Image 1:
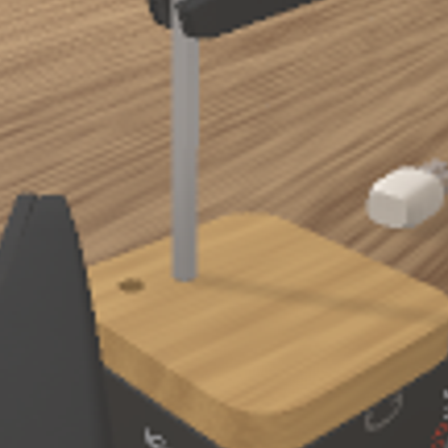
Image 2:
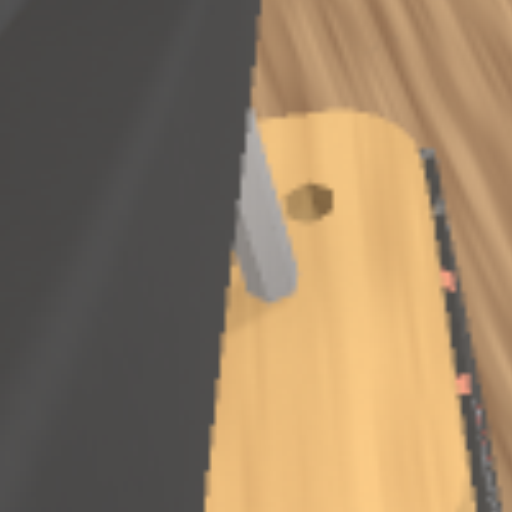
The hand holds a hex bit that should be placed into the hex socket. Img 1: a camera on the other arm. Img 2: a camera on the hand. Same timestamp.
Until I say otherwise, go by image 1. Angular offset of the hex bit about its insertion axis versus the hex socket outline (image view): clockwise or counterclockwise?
clockwise
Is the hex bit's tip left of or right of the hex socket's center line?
Right
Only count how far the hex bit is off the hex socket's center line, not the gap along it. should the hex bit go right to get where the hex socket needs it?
no
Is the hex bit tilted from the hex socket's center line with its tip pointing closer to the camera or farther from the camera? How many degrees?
0.0 degrees
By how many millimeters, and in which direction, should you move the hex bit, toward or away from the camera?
3 mm toward the camera
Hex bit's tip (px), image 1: (184, 276)
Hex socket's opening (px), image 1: (131, 285)
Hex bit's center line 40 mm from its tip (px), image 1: (185, 61)
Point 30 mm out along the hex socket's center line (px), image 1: (128, 126)
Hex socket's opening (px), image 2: (308, 203)
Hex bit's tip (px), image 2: (273, 284)
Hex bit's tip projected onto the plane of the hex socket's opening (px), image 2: (274, 285)
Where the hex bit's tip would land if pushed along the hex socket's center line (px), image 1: (184, 277)
